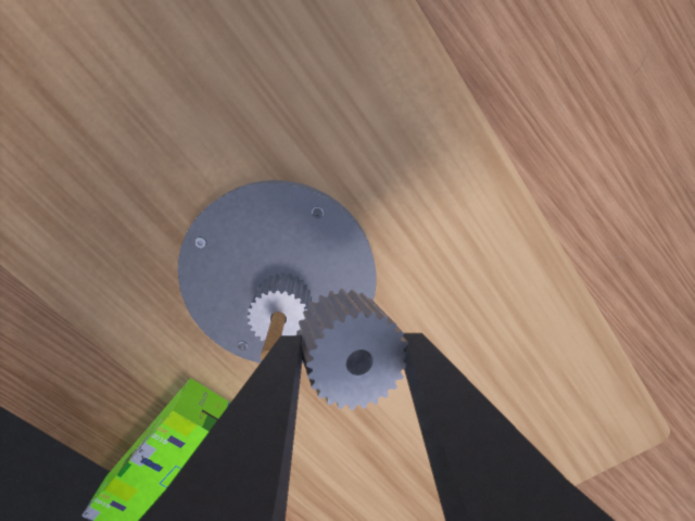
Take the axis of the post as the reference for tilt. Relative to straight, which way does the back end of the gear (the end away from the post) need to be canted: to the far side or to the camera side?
Far side

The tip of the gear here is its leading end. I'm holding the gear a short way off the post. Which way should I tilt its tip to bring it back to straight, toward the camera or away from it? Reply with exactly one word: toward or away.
toward

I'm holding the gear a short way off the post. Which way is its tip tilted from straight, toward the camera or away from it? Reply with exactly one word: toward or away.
away

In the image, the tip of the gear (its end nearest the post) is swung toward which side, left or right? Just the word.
left

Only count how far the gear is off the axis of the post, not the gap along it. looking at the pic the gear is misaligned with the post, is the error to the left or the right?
to the right

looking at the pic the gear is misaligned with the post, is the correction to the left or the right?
to the left

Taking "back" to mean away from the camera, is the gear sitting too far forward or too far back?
too far forward

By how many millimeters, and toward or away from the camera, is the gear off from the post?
25 mm toward the camera.

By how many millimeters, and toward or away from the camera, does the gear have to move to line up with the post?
25 mm away from the camera.
